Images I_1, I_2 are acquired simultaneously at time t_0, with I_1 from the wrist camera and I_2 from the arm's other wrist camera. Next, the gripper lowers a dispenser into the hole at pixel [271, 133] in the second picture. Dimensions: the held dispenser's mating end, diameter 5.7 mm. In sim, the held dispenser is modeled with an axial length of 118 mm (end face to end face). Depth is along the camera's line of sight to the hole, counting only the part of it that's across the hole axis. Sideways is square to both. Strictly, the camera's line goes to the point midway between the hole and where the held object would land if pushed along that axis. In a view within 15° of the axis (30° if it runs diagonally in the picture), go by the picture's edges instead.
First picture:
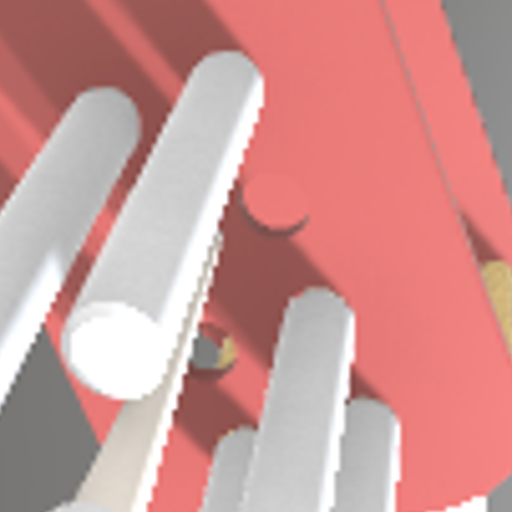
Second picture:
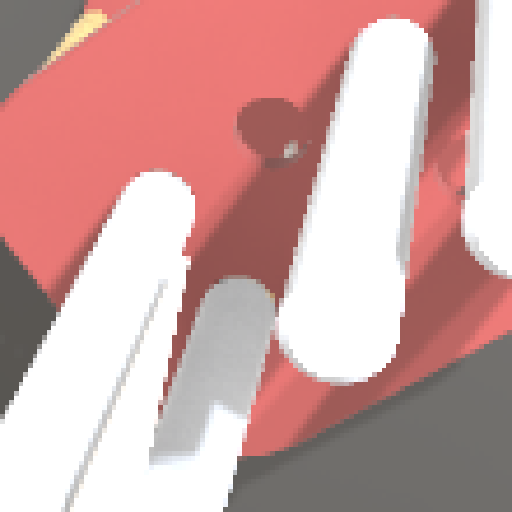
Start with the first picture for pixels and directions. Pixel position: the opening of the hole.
(274, 206)
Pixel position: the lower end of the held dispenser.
(217, 235)
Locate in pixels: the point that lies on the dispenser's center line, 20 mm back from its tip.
(179, 330)
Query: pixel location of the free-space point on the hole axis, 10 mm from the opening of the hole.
(264, 242)
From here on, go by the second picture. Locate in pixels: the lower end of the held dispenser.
(182, 261)
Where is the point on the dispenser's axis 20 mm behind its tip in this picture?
(151, 360)
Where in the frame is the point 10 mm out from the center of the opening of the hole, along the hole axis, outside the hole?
(259, 166)
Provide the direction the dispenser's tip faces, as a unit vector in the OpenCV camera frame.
[0.23, -0.45, 0.87]
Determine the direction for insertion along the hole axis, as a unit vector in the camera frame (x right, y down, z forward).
[0.26, -0.42, 0.87]
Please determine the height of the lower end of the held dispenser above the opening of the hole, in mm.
23.9
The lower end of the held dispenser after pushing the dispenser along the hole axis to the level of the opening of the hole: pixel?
(219, 171)
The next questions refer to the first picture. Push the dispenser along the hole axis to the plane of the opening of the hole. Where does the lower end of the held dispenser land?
(248, 150)
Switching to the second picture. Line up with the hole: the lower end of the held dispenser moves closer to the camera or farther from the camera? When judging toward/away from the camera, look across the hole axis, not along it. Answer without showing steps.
closer
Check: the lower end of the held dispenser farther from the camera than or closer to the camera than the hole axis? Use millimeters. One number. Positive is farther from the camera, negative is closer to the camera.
6.4
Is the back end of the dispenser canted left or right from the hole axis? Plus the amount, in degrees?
2 degrees right
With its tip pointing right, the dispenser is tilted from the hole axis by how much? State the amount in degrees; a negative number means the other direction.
-2
